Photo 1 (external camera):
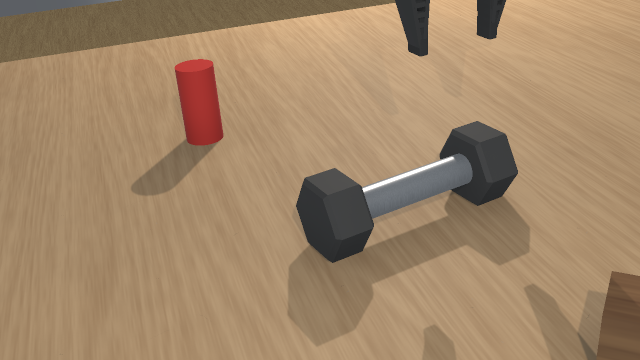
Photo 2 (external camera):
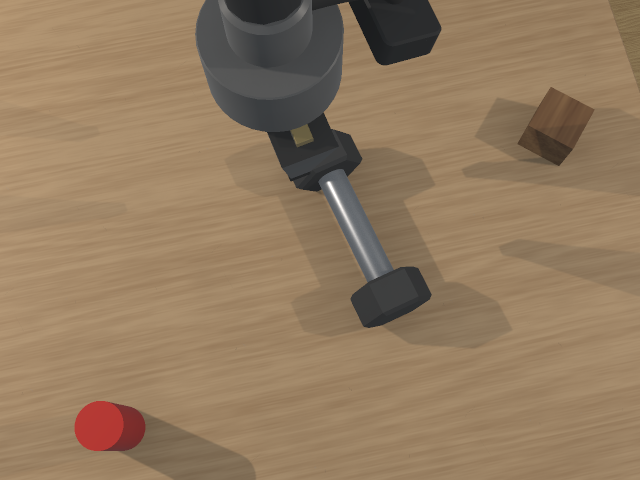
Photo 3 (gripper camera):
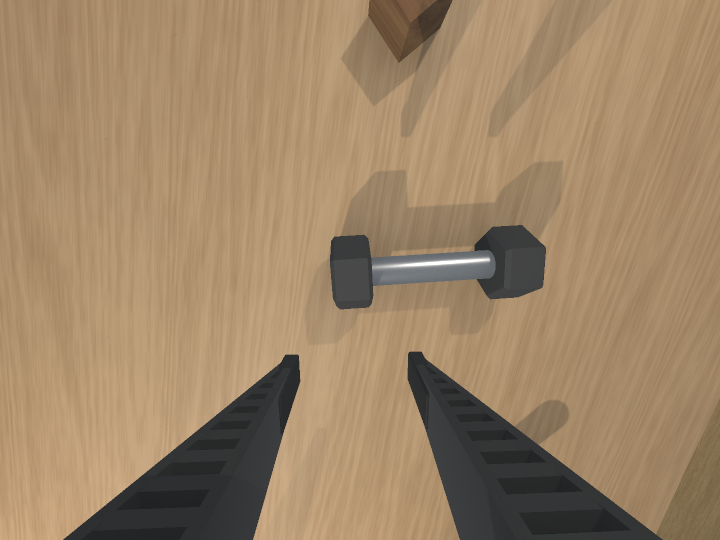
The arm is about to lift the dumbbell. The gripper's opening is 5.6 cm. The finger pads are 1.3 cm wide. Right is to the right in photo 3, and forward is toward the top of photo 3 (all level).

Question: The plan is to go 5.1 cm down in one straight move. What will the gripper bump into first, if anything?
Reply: Nothing
